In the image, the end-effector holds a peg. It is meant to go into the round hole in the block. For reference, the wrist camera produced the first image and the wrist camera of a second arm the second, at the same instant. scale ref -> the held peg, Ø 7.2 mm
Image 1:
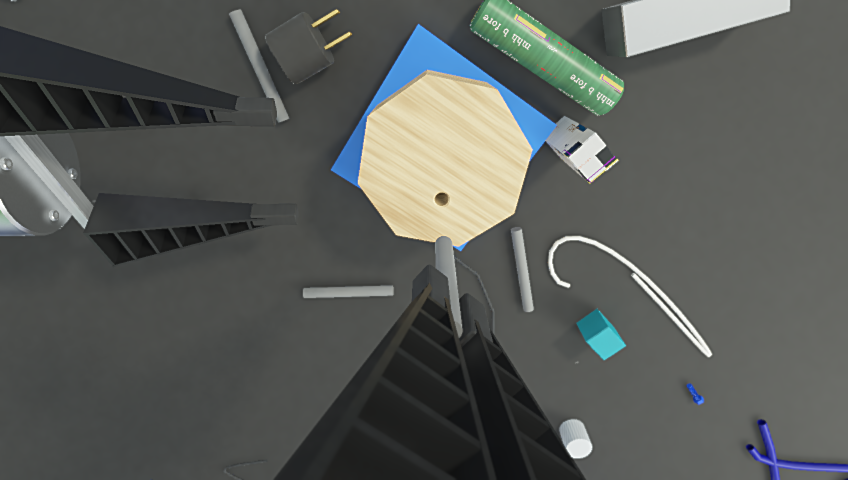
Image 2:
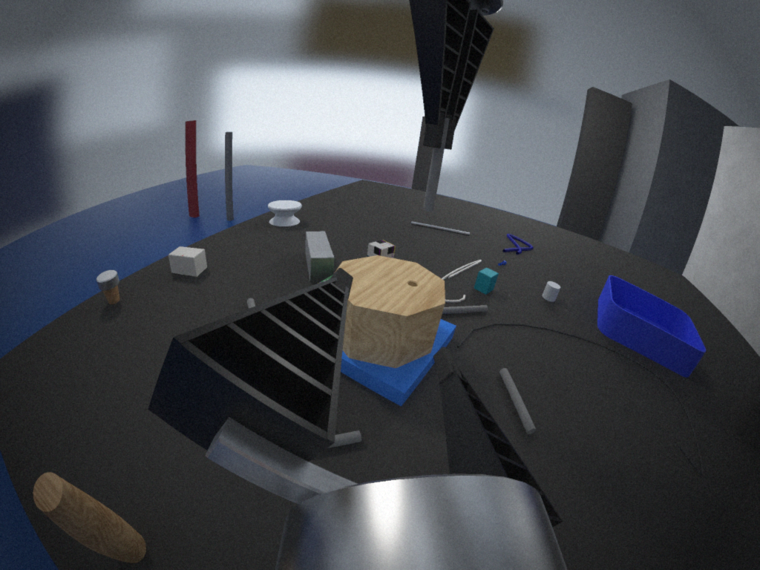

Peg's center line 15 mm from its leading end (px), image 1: [444, 259]
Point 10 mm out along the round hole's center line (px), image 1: [442, 205]
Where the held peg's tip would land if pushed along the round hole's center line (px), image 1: [440, 200]
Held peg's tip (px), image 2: [428, 210]
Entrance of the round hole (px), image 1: [441, 199]
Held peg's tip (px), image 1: [443, 243]
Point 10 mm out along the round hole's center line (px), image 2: [415, 271]
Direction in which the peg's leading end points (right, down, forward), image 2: [-0.12, 0.87, 0.49]
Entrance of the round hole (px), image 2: [413, 283]
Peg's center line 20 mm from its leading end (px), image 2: [433, 181]
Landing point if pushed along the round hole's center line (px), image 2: [413, 283]
